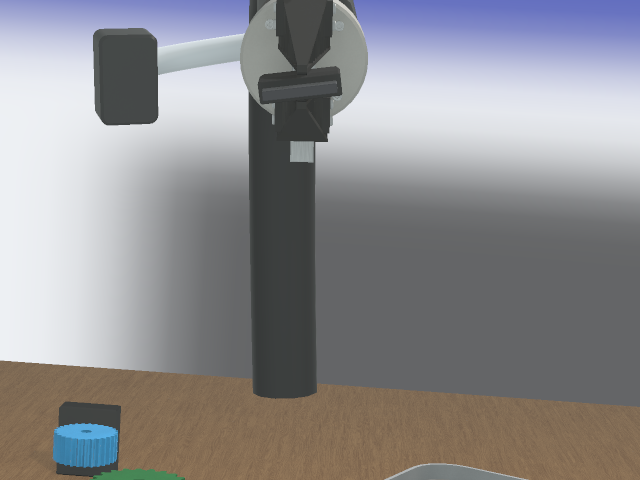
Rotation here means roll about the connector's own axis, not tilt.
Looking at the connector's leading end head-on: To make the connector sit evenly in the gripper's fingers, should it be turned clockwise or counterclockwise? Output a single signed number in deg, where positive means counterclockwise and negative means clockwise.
-8

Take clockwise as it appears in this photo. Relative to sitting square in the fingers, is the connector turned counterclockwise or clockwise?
Counterclockwise

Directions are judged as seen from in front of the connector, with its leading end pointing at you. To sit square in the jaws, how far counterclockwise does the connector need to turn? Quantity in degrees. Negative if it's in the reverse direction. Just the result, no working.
-8

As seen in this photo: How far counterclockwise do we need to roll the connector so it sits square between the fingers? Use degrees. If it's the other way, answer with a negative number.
-8
